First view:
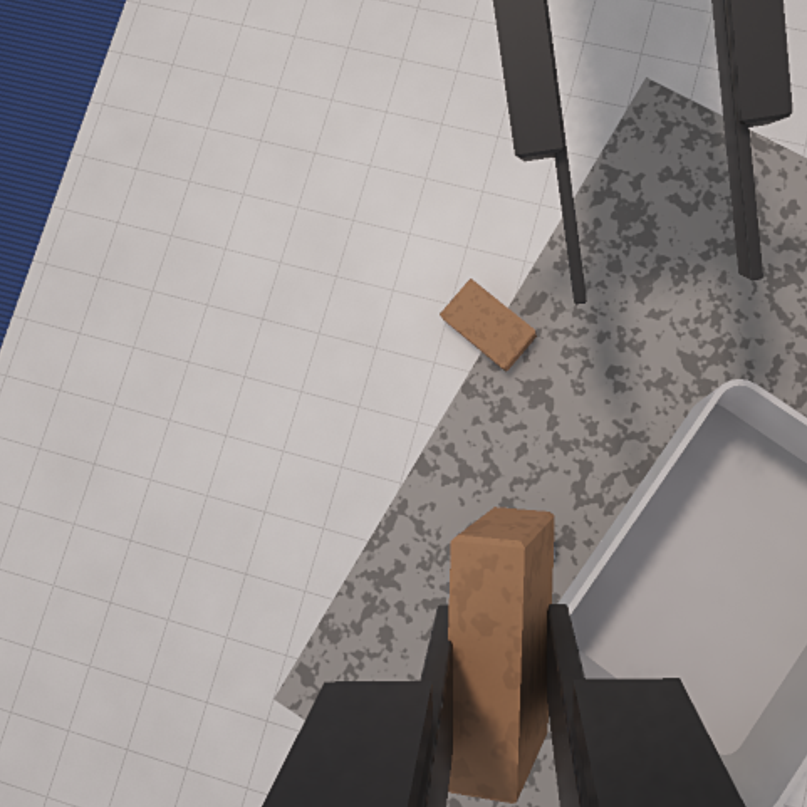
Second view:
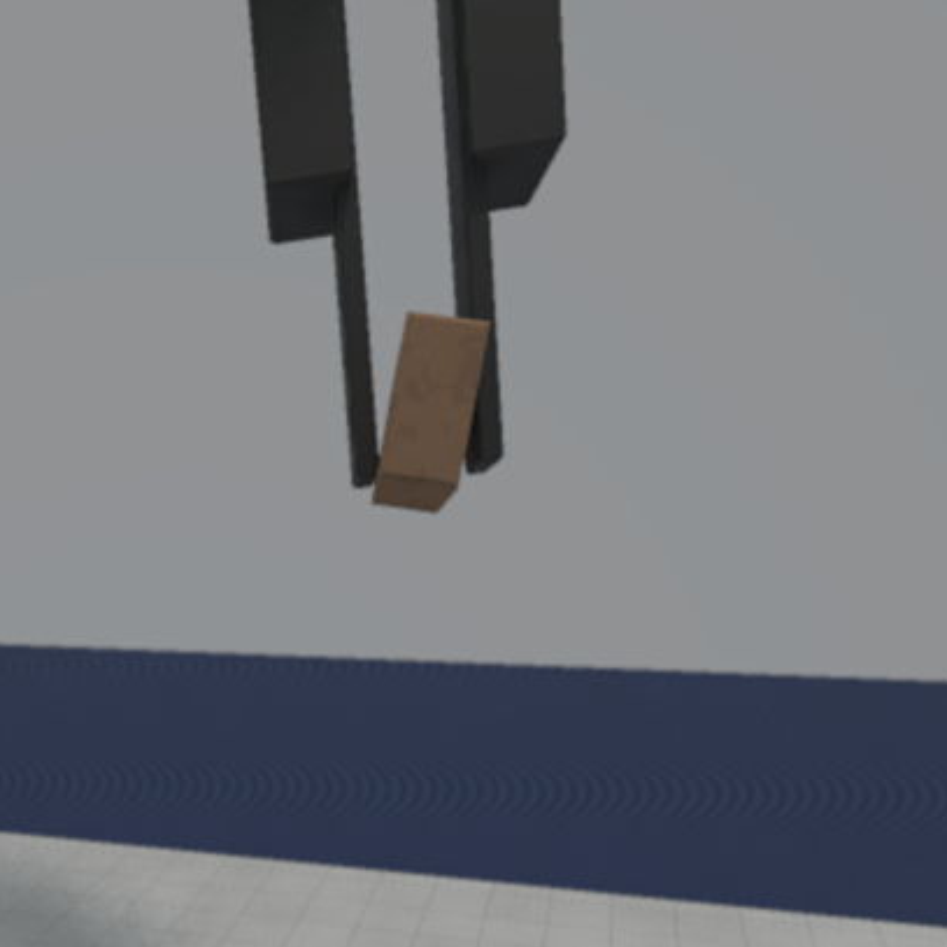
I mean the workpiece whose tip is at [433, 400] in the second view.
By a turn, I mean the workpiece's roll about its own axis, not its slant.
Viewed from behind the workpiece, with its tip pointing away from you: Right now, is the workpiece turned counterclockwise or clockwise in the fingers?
Counterclockwise

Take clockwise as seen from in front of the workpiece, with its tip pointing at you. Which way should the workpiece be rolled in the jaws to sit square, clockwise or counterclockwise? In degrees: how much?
Counterclockwise, 15 degrees
